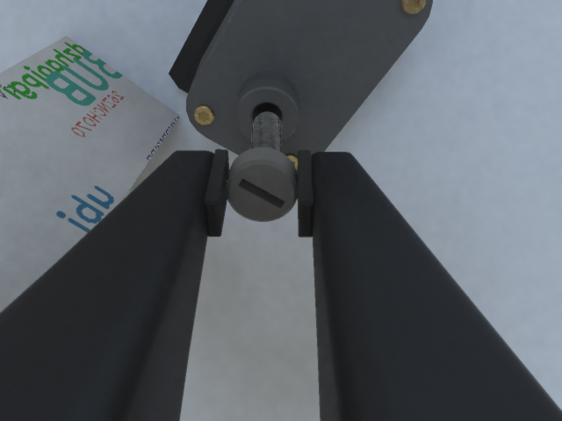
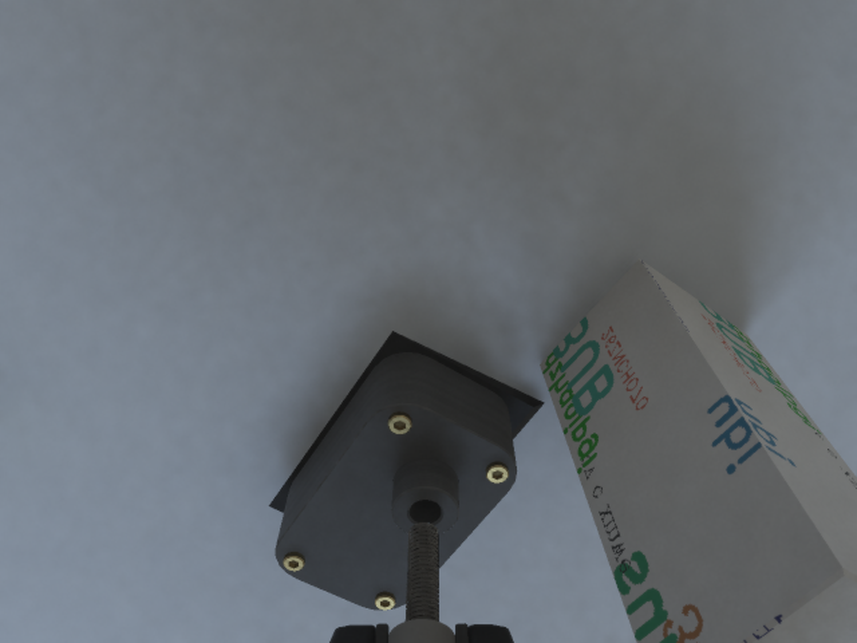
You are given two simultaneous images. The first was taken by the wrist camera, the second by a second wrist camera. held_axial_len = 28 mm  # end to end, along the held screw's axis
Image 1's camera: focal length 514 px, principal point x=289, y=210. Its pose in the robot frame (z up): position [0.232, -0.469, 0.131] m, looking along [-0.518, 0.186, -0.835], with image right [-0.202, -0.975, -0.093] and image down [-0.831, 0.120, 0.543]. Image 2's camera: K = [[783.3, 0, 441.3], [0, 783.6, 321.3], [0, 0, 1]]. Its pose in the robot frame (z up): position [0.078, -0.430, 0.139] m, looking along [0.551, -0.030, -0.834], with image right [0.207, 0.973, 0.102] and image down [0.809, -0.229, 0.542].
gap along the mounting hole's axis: 4 mm
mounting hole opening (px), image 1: x=267, y=117
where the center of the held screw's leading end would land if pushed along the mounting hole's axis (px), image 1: x=268, y=115
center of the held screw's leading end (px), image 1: x=267, y=124
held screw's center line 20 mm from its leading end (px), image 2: x=422, y=623
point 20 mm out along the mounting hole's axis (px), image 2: x=424, y=593
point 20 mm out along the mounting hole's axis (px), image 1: x=263, y=167

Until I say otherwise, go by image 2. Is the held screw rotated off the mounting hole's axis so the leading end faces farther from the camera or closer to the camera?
closer

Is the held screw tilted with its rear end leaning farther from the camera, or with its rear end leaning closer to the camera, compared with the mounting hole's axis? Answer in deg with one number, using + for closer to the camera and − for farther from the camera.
-5
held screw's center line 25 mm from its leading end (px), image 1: x=262, y=184
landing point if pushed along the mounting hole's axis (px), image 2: x=424, y=515

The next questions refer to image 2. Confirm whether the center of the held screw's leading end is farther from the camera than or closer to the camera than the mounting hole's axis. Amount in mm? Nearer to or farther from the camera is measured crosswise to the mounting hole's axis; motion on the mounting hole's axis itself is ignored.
farther, 1 mm

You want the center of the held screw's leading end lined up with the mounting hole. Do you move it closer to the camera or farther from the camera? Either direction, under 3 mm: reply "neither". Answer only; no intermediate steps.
neither
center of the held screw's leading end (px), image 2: x=423, y=532
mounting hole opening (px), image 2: x=425, y=513
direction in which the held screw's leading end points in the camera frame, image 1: [0.00, -0.53, 0.85]
